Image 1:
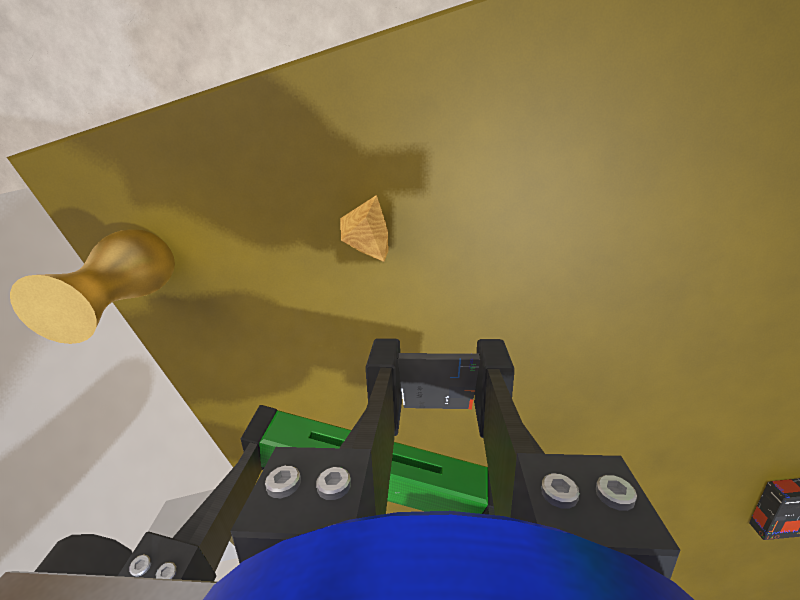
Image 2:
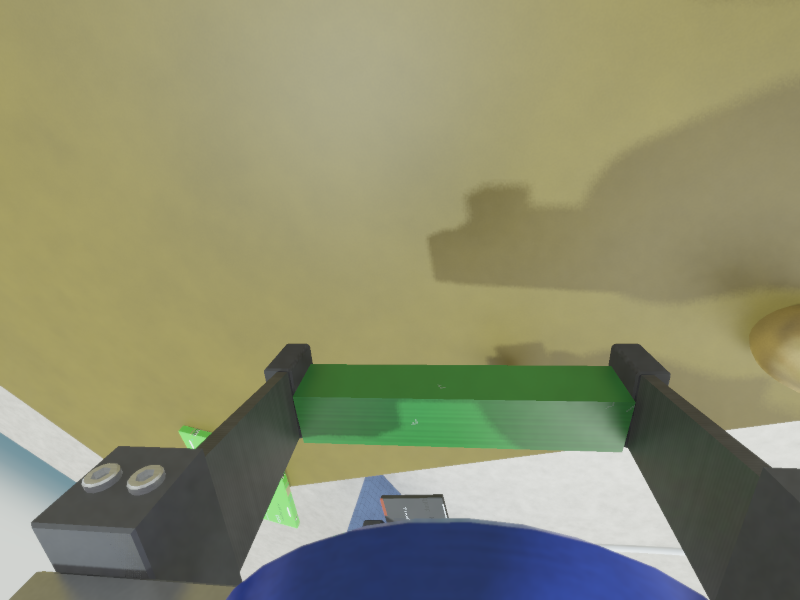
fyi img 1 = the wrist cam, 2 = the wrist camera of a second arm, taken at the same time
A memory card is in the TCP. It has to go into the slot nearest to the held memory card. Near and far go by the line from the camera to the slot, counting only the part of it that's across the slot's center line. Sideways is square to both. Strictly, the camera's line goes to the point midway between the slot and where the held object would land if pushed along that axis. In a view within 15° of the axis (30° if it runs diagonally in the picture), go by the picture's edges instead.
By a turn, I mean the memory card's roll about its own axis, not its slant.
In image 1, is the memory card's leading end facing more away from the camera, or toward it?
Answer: away

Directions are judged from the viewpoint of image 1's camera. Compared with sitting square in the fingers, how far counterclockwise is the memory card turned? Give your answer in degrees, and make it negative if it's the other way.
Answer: 0
